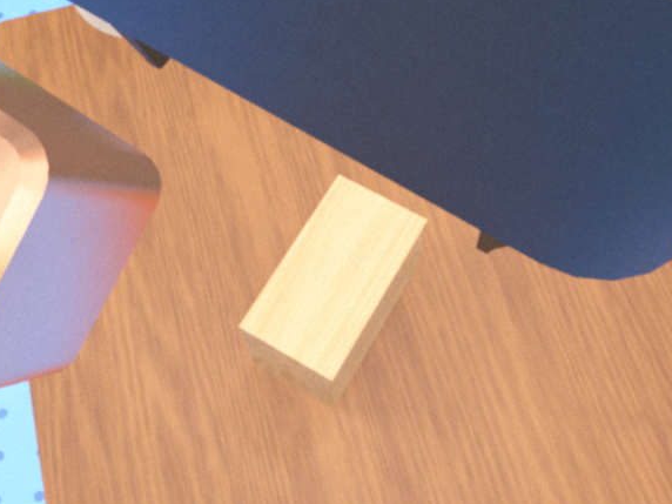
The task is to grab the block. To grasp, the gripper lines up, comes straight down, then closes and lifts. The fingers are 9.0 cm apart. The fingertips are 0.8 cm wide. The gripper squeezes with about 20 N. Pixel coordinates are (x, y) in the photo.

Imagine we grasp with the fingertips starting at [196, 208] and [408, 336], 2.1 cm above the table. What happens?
It's held firmly, and lifts cleanly.
